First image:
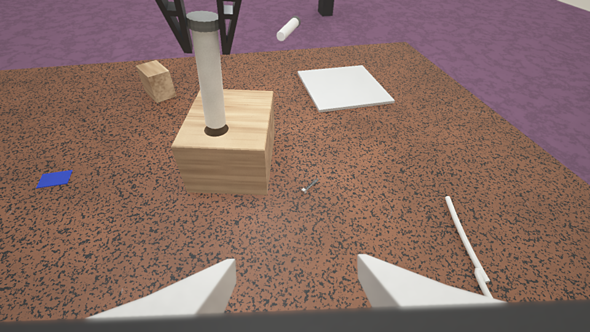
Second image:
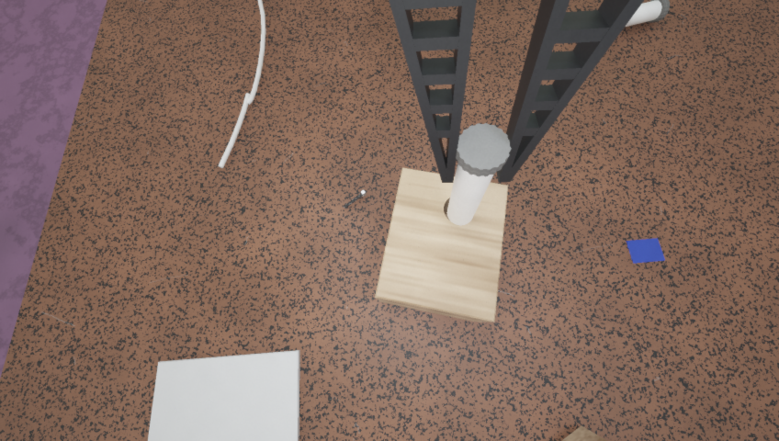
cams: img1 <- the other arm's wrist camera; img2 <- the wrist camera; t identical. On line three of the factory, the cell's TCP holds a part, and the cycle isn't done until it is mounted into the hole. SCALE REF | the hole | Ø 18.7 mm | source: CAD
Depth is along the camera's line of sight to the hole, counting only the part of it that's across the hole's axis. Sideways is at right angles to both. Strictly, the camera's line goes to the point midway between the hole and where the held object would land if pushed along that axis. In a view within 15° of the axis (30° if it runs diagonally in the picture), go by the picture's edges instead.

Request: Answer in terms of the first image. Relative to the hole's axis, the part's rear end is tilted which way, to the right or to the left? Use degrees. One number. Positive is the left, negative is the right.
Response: -4

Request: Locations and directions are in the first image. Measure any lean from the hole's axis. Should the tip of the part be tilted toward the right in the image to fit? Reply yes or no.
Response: yes

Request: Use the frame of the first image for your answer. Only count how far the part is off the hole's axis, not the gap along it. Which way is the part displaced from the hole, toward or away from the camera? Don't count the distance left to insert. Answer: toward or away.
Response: away

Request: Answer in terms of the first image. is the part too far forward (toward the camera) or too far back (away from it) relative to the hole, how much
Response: too far back, 3.6 mm

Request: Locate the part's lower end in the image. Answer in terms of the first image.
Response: (215, 123)

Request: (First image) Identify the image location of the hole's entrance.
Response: (216, 129)

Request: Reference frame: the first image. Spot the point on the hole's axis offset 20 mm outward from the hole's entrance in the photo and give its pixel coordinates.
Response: (211, 107)

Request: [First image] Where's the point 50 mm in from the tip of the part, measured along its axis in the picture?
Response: (208, 61)

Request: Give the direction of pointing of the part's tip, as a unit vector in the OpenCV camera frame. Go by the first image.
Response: [-0.10, 0.71, 0.69]

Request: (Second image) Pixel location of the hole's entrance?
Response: (458, 209)

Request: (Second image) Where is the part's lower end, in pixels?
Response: (460, 213)

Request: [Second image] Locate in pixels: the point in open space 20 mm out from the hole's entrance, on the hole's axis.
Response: (465, 197)

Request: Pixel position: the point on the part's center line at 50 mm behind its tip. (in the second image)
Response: (472, 178)

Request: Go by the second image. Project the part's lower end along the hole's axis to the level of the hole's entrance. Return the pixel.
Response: (459, 214)

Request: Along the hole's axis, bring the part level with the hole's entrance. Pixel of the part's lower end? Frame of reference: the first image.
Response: (216, 126)

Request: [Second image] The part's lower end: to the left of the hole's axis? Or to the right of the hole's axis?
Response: right

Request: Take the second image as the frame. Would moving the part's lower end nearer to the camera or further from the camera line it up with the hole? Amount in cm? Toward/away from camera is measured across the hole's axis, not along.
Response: further, 0.31 cm

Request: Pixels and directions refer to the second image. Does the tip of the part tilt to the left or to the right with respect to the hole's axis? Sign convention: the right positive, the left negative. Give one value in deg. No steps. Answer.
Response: 3

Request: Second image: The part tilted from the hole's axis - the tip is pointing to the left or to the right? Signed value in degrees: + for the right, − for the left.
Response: 3
